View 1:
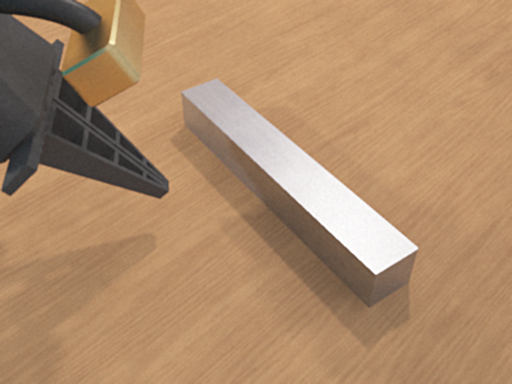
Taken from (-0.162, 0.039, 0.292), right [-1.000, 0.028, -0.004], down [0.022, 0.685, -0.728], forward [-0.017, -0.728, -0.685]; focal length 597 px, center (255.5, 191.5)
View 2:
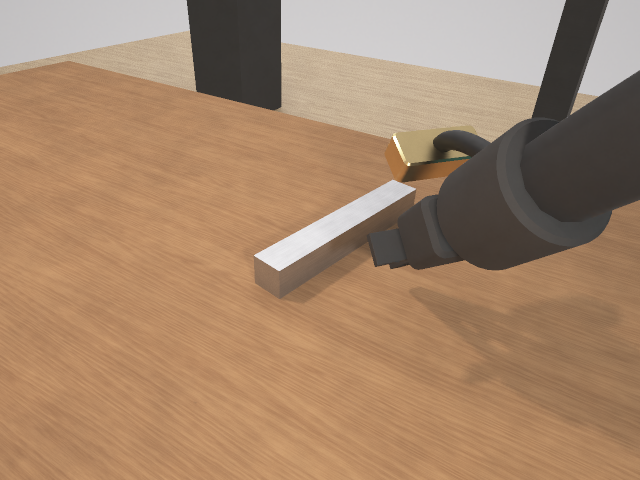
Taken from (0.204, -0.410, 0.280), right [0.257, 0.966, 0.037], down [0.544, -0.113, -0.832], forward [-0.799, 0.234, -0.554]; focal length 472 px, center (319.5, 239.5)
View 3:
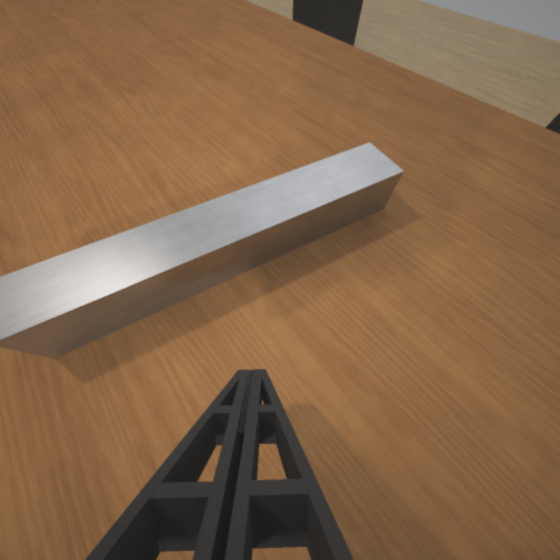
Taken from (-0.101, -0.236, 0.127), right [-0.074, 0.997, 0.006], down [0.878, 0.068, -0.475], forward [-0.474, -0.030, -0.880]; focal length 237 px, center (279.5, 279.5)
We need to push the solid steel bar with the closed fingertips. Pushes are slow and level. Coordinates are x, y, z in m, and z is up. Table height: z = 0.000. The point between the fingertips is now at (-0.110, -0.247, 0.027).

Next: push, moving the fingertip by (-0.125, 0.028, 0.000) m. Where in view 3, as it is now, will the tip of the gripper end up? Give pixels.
(320, 172)

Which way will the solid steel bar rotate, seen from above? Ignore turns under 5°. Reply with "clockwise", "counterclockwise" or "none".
counterclockwise

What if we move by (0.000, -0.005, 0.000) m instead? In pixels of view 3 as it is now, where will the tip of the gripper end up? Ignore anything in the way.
(239, 378)

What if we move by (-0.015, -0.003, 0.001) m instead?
(250, 339)

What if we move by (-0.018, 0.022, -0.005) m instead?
(308, 341)
